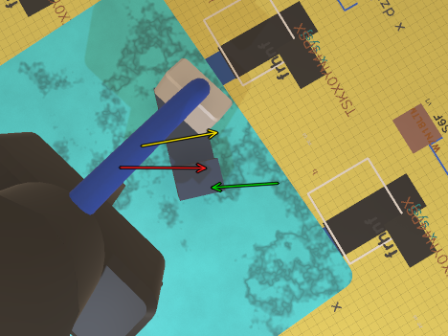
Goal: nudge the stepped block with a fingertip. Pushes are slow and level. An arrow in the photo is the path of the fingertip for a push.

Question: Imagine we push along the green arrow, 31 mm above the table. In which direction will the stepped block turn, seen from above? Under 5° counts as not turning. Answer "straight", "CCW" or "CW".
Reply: CW
